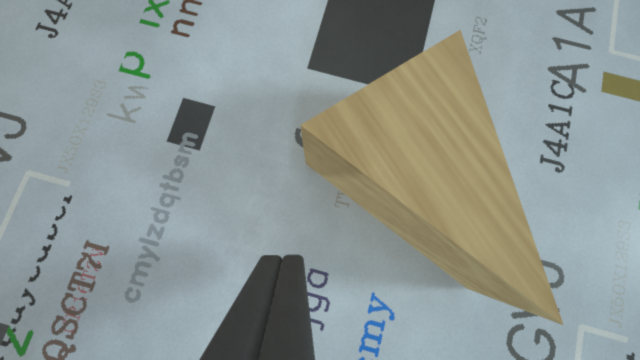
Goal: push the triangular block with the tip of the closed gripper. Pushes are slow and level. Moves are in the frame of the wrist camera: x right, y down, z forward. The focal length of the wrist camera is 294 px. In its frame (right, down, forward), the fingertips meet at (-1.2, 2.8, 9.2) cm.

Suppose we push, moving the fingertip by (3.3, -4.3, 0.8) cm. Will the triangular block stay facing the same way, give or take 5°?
No

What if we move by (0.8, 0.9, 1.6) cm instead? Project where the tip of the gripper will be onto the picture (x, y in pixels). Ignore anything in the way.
(310, 281)

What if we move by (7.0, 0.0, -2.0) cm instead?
(559, 294)
